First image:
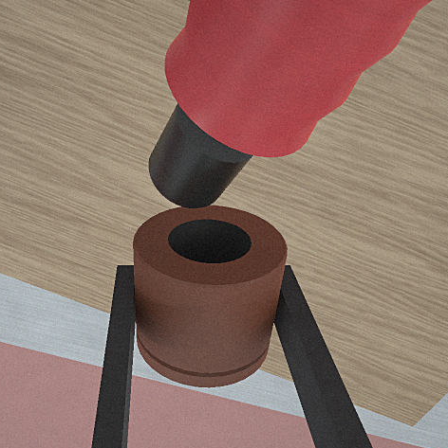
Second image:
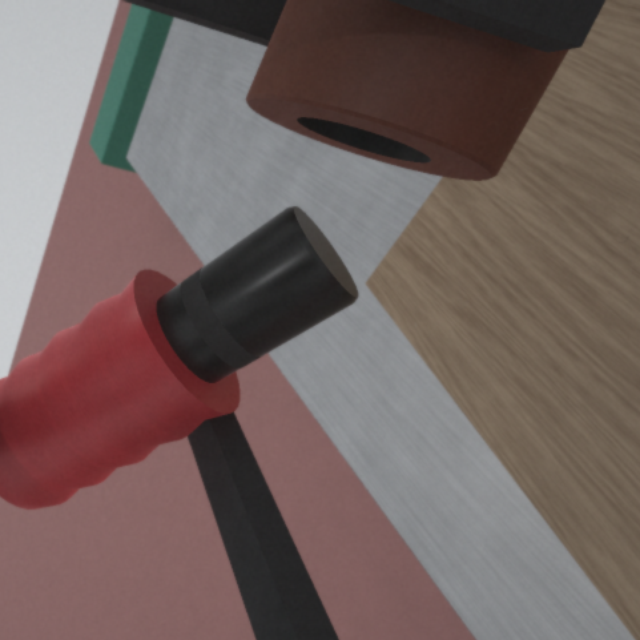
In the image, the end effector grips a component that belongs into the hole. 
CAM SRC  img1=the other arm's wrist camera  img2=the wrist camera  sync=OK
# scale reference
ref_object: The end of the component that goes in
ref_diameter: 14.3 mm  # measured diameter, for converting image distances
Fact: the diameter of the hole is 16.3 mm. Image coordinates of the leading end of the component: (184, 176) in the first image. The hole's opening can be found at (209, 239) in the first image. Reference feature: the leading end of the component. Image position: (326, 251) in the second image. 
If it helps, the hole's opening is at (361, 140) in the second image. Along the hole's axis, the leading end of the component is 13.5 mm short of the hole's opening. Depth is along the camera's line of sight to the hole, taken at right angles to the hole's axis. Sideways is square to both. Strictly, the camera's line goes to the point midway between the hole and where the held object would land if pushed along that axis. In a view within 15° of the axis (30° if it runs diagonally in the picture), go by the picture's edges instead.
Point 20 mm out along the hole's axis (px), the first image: (217, 140)
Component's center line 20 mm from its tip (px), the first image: (239, 93)
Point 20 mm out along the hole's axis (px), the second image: (287, 291)
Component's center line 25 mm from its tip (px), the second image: (164, 354)
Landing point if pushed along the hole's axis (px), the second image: (382, 140)
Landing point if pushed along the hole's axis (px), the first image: (182, 240)
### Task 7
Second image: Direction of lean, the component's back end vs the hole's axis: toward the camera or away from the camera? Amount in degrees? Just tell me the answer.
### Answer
Away, 9 degrees
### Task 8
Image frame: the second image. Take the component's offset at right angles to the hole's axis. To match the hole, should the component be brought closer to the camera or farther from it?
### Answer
Farther
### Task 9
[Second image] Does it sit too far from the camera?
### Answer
No.
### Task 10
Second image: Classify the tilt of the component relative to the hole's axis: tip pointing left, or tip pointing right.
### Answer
Right
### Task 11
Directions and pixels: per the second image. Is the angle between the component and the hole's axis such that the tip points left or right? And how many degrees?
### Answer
Right, 32 degrees
